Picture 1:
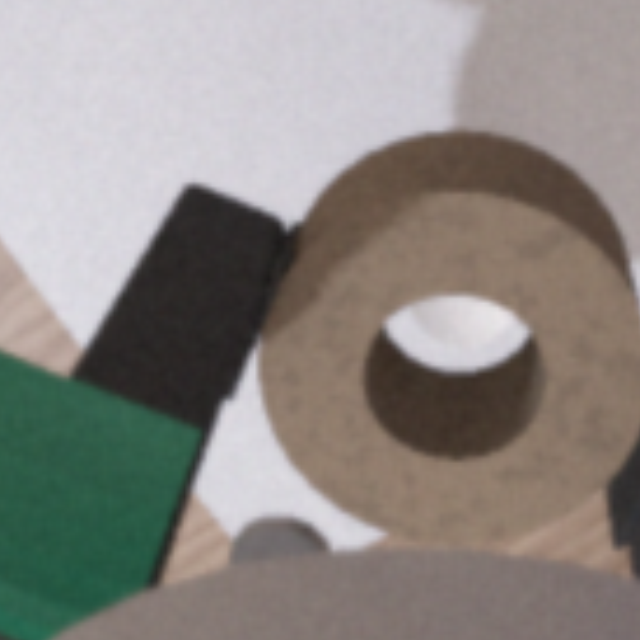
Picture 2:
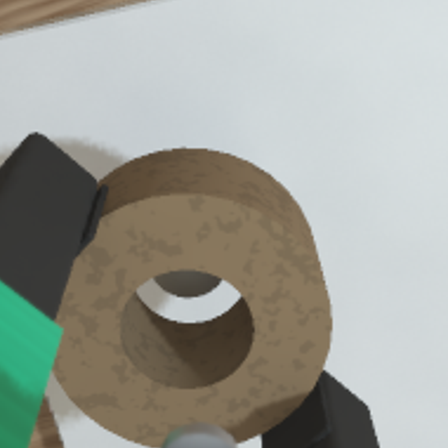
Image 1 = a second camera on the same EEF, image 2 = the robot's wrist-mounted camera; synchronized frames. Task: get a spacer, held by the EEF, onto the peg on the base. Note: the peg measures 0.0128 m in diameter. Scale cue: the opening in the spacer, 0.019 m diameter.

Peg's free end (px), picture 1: (463, 297)
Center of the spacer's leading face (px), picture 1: (458, 297)
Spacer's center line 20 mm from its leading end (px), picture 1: (454, 377)
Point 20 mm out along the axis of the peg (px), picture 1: (460, 377)
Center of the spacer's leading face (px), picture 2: (189, 270)
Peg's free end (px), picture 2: (188, 262)
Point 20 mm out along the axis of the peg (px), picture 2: (185, 319)
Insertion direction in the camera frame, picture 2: [0.00, -0.42, 0.91]
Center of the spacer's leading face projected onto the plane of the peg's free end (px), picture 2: (189, 266)
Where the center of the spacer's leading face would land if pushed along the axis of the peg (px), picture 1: (459, 292)
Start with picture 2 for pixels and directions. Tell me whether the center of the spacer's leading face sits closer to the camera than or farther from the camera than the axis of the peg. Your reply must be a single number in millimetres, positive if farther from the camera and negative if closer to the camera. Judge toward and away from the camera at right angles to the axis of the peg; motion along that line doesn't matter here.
1
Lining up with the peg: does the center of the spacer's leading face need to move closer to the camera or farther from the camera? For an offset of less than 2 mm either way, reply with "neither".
neither
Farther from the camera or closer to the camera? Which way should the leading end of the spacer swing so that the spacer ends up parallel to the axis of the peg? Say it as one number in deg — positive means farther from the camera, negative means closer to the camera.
0.1
